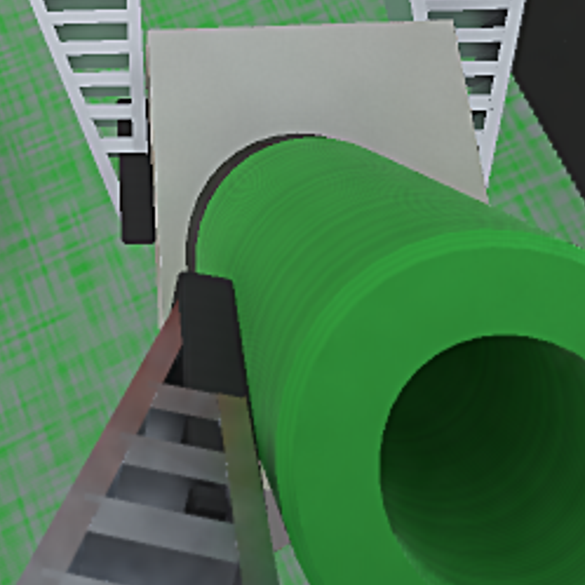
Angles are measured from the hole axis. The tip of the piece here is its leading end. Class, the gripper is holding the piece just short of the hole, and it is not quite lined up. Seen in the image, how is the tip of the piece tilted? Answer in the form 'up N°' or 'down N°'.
up 12°
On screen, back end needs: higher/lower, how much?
Higher, 12°
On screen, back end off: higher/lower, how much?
Lower, 12°
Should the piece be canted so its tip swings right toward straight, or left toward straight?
Right
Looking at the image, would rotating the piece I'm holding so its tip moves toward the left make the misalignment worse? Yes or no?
Yes
